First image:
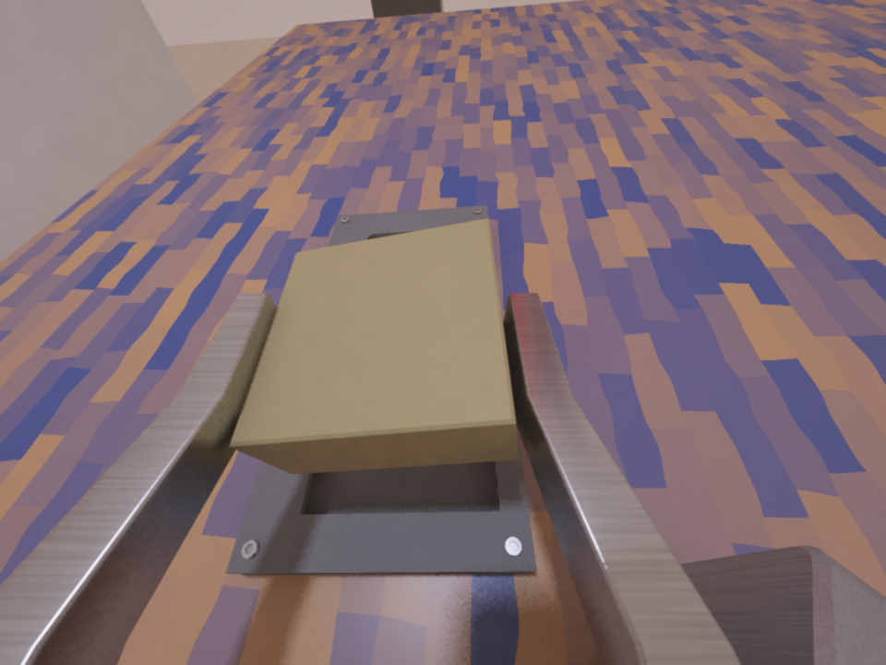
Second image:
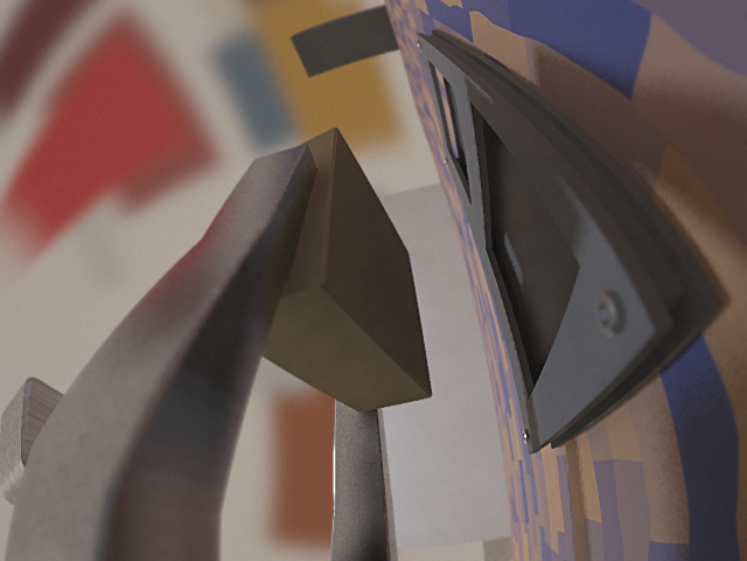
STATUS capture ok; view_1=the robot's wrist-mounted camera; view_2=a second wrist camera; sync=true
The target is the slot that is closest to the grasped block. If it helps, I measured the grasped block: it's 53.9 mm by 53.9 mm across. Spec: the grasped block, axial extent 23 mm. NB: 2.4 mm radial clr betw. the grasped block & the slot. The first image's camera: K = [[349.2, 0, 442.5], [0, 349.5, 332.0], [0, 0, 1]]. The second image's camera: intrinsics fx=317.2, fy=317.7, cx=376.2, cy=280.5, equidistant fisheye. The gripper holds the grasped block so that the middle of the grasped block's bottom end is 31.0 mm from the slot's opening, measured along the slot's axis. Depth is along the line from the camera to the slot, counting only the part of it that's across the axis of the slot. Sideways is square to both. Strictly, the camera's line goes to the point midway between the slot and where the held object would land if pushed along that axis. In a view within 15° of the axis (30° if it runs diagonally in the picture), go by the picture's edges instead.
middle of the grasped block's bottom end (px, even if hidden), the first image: (406, 365)
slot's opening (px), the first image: (405, 417)
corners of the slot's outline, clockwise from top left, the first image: (336, 350), (484, 344), (500, 511), (300, 514)
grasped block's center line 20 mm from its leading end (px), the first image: (381, 322)
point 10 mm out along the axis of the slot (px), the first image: (400, 404)
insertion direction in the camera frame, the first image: [0.08, 0.61, 0.79]
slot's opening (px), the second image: (510, 253)
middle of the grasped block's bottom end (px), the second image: (386, 261)
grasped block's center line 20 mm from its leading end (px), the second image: (317, 285)
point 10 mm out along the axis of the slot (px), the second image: (472, 261)
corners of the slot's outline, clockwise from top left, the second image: (469, 101), (580, 266), (528, 399), (485, 249)
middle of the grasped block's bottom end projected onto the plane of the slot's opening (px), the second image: (509, 234)
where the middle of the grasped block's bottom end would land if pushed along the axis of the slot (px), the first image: (420, 413)

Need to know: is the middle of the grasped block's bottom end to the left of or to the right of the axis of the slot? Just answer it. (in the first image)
right

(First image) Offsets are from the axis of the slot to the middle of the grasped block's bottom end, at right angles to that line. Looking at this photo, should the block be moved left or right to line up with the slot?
It should be moved left.

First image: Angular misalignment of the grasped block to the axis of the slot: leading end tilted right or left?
right

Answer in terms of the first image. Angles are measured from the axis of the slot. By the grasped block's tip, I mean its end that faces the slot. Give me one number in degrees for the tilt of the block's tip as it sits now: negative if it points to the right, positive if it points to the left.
-8°

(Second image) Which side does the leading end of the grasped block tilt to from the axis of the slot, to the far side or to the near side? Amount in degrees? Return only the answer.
near side, 4 degrees

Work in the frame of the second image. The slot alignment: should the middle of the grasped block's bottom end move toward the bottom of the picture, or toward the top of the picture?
down

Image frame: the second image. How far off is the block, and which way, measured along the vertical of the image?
4.6 mm toward the top

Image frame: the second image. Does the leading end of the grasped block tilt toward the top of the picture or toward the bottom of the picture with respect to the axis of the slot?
up
